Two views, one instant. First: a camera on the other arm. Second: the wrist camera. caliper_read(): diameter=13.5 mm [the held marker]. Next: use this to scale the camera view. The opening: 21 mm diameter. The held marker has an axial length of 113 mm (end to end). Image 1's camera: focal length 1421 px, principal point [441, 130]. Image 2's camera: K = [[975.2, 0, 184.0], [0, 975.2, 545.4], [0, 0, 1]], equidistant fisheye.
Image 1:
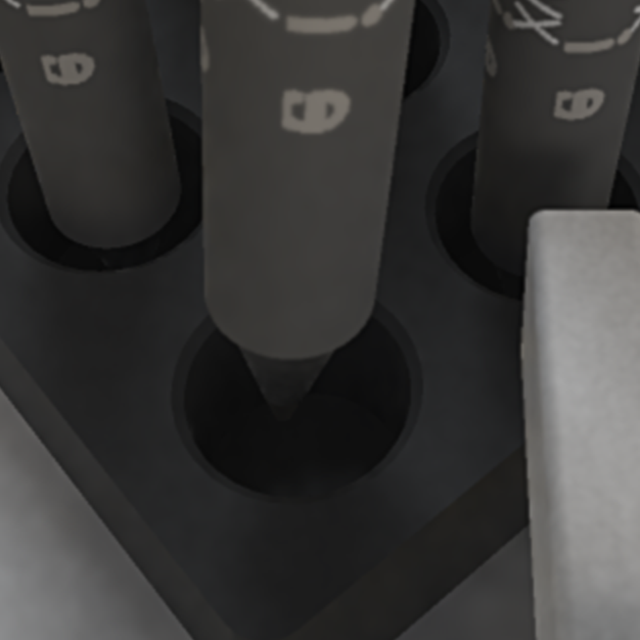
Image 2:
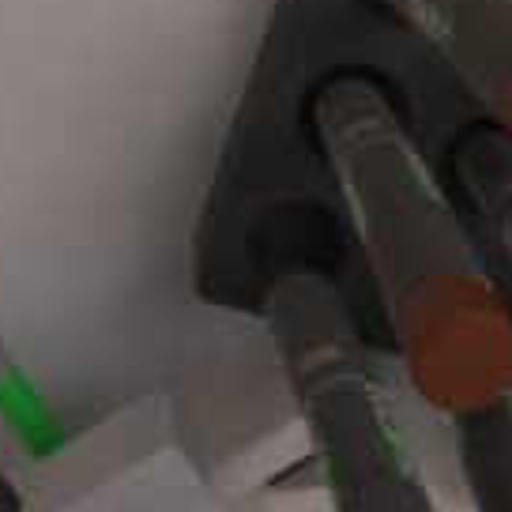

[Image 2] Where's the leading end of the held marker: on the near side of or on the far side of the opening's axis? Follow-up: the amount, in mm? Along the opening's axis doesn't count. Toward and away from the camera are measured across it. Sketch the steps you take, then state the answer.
Image 2: leading end at [279, 257], opening at [298, 248]
Image 1: leading end at [282, 415], opening at [297, 385]
Let g be the gap along the axis, d the offset away from image 2's camera, and s the offset to the right in image 2
s ≈ -4.1 mm
In image 2 it looks 1.0 mm out along the axis: 0.44 g + 0.9 d + 0.02 s = 1.0
In image 1 it looks -2.5 mm out along the axis: 0.47 g - 0.39 d + 0.79 s = -2.5
Solving: g = 1.8 mm, d = 0.3 mm
Final answer: 0.3 mm to the far side
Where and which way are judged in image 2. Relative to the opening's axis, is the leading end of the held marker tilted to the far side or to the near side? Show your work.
If it were straight, the held marker would be seen about 27° from end-on
It's seen about 30° from end-on
Its tail end leans 30 - 27 = 3° to the far side, so its leading end points to the near side
Final answer: near side
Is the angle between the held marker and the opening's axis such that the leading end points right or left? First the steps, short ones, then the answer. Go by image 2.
Leading end at [279, 257]
50 mm back along its center line: [338, 398]
If it were straight, that would be at [304, 393]
The difference has a component of 32.5 px right
At about 6.11 px/mm, that's 32.5 / 6.11 = 5.3 mm
Its tail end leans asin(5.3 / 50) = 6° that way, so its leading end points left
Final answer: left
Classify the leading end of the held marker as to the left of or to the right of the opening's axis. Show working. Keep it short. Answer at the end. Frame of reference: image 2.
Leading end at [279, 257], opening at [298, 248]
Gap along the axis ≈ 1.9 mm
Pushed straight in, it lands at [279, 253]
Its miss has a component of 19.9 px left
Scale that way ≈ 4.84 px/mm
Offset = 19.9 / 4.84 = 4.1 mm
Final answer: left
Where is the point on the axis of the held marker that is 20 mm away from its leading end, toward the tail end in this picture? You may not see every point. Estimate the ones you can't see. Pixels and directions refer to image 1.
[290, 279]
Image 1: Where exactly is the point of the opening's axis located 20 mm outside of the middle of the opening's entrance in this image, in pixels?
[286, 266]
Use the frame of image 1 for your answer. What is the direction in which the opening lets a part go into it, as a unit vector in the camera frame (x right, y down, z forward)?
[-0.03, 0.62, 0.78]
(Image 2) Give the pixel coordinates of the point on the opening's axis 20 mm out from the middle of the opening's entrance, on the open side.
[308, 294]
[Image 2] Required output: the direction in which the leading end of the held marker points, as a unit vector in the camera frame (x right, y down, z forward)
[-0.11, -0.69, 0.71]
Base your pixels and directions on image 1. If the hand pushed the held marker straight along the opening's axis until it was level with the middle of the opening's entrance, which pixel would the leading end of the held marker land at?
[283, 424]
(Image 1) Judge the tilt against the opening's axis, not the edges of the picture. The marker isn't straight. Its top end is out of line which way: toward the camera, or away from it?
away
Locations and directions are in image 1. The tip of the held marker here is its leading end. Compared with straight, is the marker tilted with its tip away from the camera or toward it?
It's tilted with its tip toward the camera.
